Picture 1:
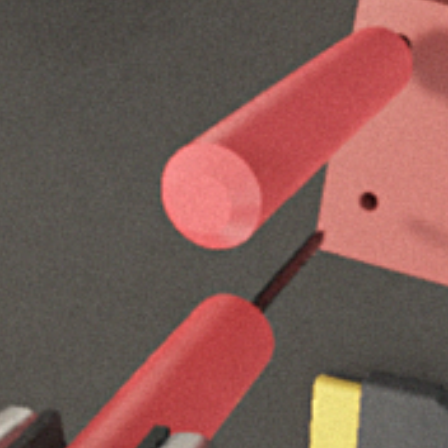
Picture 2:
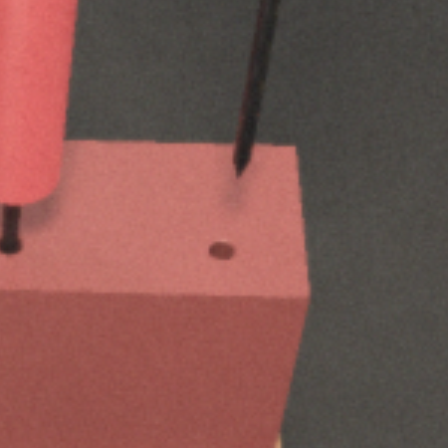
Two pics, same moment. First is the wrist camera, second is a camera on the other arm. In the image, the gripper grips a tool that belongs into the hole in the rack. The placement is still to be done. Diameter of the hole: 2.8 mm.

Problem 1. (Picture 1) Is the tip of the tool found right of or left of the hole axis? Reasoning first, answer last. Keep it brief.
Tip at (324, 230), hole at (368, 202)
Gap along the axis ≈ 13.0 mm
Pushed straight in, it lands at (353, 197)
Its miss has a component of 14.3 px left
Scale that way ≈ 6.77 px/mm
Offset = 14.3 / 6.77 = 2.1 mm
Answer: Left
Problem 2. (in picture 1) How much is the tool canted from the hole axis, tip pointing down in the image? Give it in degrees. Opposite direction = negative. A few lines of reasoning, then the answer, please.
Tip at (324, 230)
30 mm back along its center line: (237, 330)
If it were straight, that would be at (237, 330)
The difference has a component of 0.1 px up in the image
At about 8.6 px/mm, that's 0.1 / 8.6 = 0.0 mm
Its tail end leans asin(0.0 / 30) = 0° that way
Answer: 0
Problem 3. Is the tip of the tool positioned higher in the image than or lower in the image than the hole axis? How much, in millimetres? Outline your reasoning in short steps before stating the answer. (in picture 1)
Tip at (324, 230), hole at (368, 202)
Gap along the axis ≈ 13.0 mm
Pushed straight in, it lands at (353, 197)
Its miss has a component of 4.8 px up in the image
Scale that way ≈ 6.82 px/mm
Offset = 4.8 / 6.82 = 0.7 mm
Answer: Higher, 0.7 mm
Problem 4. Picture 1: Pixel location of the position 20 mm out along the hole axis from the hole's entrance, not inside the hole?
(322, 256)
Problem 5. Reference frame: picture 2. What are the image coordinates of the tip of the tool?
(238, 178)
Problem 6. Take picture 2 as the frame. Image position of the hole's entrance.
(222, 249)
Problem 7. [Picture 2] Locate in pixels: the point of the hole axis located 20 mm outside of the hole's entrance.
(246, 112)
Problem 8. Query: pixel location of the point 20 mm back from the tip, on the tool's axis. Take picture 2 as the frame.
(265, 29)
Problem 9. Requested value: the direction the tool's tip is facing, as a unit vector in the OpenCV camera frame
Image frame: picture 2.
[0.00, 0.56, 0.83]
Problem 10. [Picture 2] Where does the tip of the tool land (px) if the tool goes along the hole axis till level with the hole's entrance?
(222, 264)
